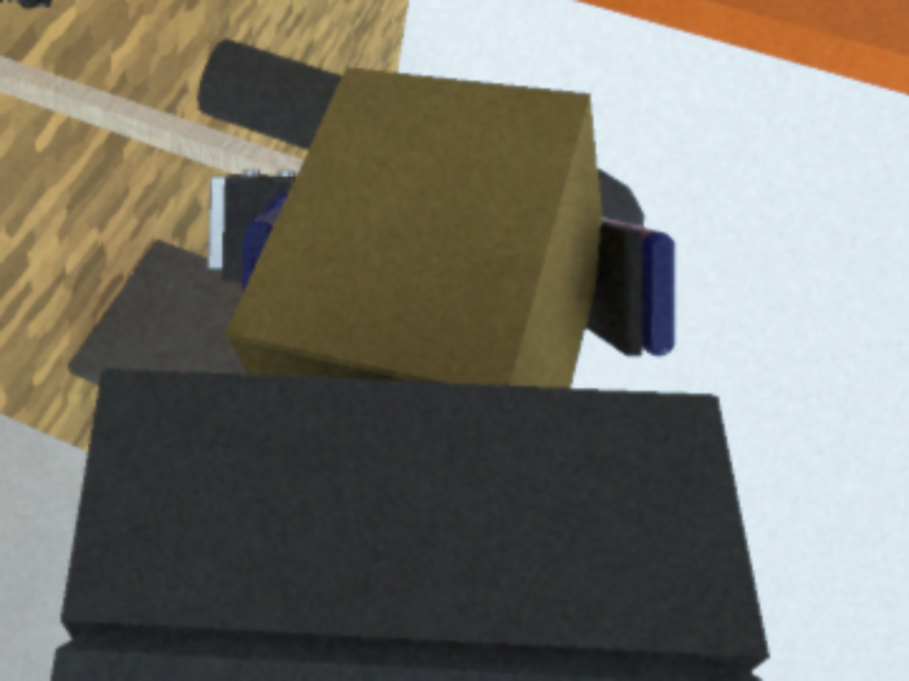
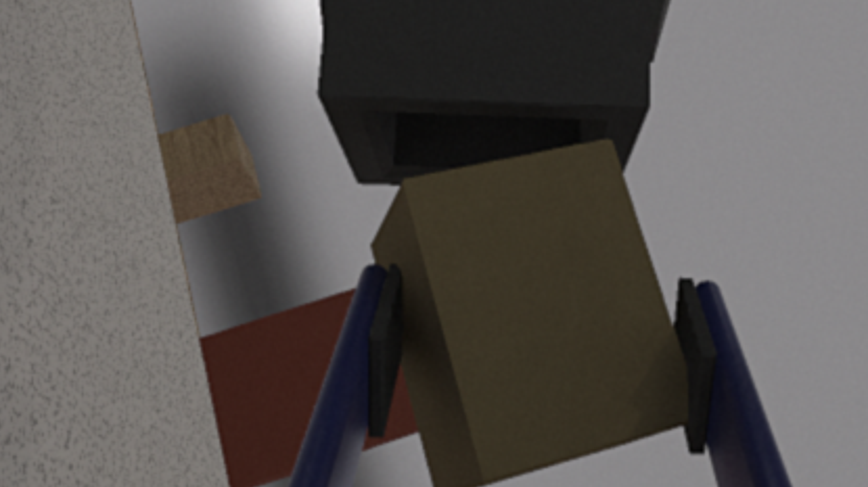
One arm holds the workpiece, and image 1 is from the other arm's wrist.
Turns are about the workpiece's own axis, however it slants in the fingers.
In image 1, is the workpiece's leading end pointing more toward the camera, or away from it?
toward
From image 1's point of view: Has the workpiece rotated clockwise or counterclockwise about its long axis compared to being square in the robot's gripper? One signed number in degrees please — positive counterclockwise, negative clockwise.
15
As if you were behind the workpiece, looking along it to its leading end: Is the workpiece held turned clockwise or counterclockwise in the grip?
clockwise
